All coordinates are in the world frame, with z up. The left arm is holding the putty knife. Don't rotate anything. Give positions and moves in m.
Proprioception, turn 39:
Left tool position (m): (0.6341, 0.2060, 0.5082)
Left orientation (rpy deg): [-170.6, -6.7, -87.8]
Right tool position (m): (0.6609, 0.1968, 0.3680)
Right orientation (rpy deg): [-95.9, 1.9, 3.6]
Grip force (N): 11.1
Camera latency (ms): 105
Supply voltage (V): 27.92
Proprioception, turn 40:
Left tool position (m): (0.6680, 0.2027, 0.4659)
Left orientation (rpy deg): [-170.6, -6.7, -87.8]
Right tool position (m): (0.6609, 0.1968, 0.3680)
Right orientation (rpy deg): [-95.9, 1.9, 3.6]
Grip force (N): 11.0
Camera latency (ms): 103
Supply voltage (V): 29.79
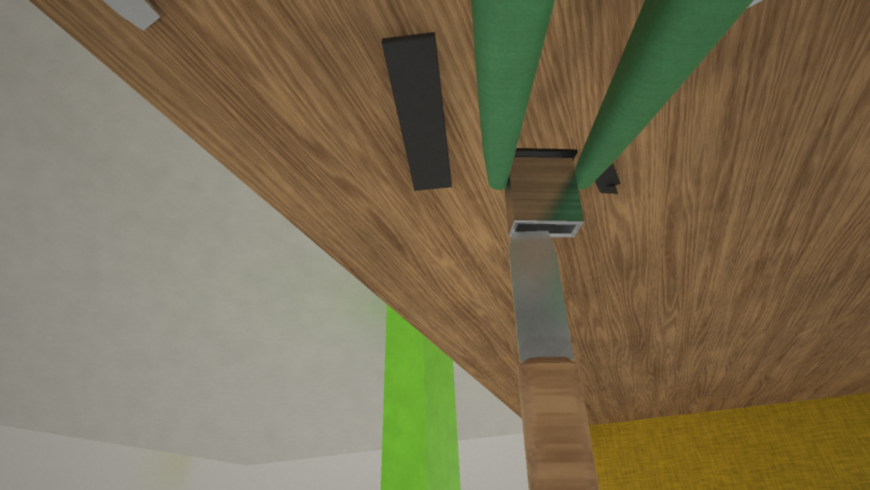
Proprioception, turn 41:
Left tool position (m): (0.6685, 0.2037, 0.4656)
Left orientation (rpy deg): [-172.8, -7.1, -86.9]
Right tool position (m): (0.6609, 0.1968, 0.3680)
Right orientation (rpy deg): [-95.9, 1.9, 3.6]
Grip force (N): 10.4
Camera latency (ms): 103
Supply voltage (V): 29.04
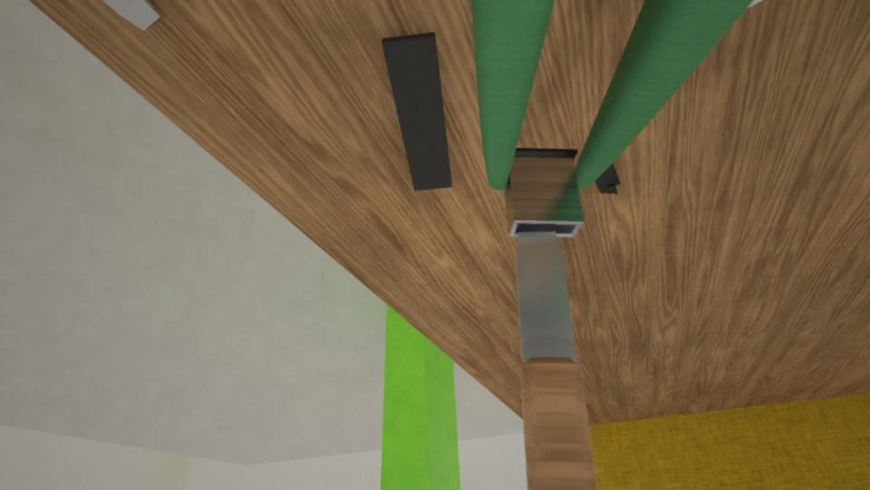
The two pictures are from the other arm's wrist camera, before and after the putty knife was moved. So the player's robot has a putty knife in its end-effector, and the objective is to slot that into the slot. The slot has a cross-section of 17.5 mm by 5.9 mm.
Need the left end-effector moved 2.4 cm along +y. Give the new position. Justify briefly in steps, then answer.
Now at (0.6685, 0.2037, 0.4656)
Move by (0.0000, 0.0240, 0.0000)
x: 0.6685 + 0.0000 = 0.6685
y: 0.2037 + 0.0240 = 0.2277
z: 0.4656 + 0.0000 = 0.4656
So: (0.6685, 0.2277, 0.4656)
